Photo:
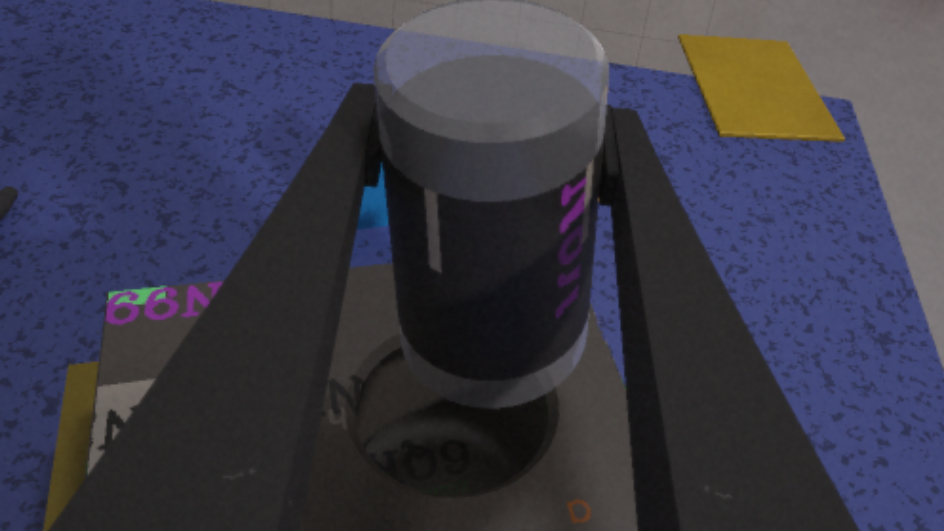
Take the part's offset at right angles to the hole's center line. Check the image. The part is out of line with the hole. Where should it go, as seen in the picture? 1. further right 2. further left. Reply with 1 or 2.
2
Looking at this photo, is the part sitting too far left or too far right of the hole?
It's sitting too far right.
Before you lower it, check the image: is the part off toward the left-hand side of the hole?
No
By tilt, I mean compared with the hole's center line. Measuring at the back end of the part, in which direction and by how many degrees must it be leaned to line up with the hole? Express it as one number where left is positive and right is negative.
-6°
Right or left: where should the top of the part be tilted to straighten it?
right
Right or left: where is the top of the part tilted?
left
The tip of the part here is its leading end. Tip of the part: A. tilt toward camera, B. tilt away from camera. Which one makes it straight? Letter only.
A
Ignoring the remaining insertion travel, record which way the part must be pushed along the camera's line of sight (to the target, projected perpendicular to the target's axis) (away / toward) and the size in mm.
Toward, 3 mm
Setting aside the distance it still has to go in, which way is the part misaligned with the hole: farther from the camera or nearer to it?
Farther
